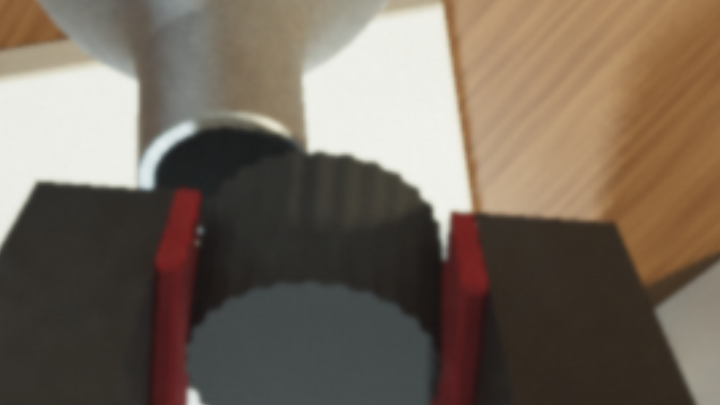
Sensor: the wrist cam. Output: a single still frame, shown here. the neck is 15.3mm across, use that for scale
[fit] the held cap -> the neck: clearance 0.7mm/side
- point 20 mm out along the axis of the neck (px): (229, 350)
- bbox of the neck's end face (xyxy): [136, 114, 310, 242]
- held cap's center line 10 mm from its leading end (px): (315, 324)
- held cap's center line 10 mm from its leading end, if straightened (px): (328, 324)
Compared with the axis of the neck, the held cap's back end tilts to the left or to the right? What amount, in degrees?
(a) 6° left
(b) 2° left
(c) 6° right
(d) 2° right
a
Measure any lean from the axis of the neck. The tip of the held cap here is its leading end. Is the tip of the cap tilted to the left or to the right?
The tip is tilted to the right.
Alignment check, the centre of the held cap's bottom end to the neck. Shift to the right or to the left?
left
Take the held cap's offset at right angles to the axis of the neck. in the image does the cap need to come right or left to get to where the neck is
left
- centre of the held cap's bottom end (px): (321, 239)
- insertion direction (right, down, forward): [-0.03, -0.73, 0.69]
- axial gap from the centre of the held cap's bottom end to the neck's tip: 5 mm
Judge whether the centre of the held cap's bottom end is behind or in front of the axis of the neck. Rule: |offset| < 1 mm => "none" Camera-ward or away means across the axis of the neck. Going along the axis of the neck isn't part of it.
behind
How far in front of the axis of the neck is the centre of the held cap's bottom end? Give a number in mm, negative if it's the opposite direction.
-3
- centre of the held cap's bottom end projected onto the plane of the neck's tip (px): (317, 200)
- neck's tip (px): (223, 180)
